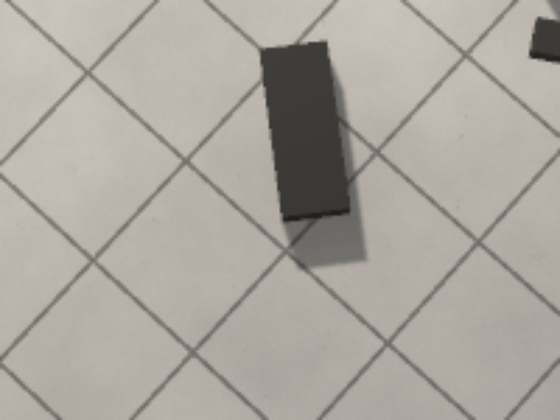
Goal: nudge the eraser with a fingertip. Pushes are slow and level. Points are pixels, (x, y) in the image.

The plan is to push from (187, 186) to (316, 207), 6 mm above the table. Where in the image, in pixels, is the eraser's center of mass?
(304, 131)

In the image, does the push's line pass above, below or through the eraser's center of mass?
Below it

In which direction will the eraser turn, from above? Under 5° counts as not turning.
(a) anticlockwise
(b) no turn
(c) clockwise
a
